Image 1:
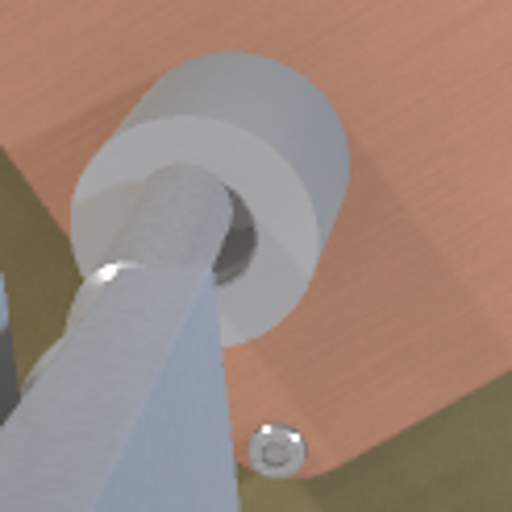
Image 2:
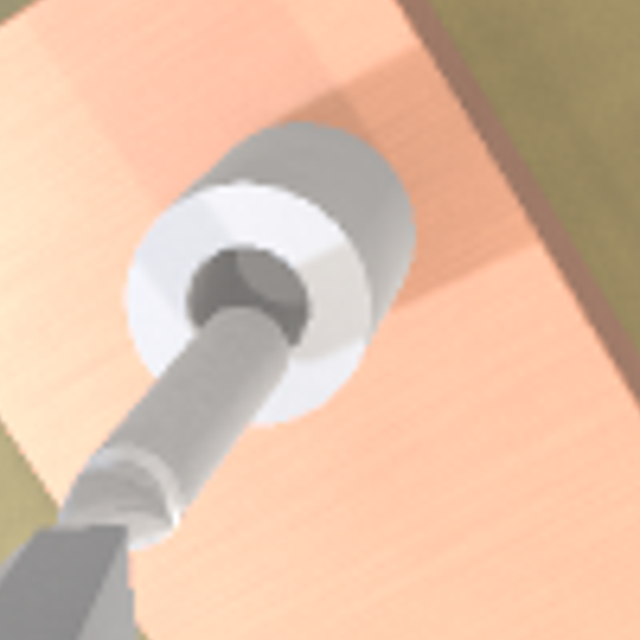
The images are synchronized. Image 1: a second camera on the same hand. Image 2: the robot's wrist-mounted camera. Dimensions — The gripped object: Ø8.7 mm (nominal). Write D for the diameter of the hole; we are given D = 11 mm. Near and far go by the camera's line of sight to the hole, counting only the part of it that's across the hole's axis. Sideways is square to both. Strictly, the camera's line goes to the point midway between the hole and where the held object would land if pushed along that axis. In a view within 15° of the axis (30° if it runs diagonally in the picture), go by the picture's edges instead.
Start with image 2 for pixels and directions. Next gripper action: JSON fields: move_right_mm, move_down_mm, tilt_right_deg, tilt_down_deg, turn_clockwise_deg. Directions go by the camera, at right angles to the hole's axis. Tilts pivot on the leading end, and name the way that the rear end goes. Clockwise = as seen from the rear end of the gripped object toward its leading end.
{"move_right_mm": -0.1, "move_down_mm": -3.4, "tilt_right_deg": 3, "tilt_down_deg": -2, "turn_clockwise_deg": 0}
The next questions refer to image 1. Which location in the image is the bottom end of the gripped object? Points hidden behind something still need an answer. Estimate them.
(185, 206)
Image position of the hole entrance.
(194, 234)
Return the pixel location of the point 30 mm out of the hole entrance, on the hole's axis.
(133, 338)
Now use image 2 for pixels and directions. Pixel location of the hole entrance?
(247, 306)
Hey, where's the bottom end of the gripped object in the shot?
(245, 349)
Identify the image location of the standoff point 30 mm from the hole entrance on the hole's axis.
(169, 408)
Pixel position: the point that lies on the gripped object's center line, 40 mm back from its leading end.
(110, 519)
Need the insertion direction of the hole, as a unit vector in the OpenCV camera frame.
[0.03, -0.43, 0.90]
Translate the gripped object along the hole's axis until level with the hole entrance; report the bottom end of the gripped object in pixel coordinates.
(250, 342)
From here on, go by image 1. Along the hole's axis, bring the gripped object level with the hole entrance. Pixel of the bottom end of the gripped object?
(189, 199)
